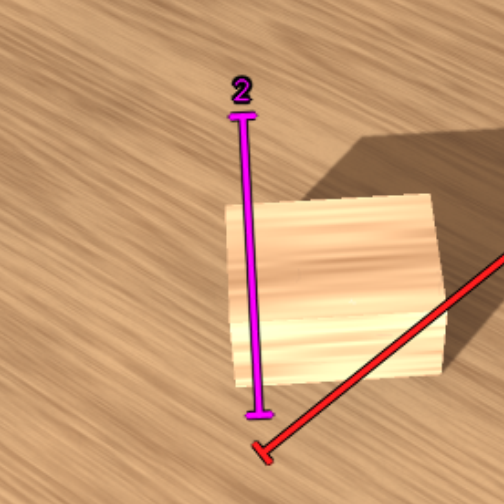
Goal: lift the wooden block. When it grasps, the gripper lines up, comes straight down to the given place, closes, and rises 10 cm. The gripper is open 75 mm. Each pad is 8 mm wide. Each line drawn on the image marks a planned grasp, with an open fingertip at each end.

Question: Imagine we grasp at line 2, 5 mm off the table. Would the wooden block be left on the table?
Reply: No.
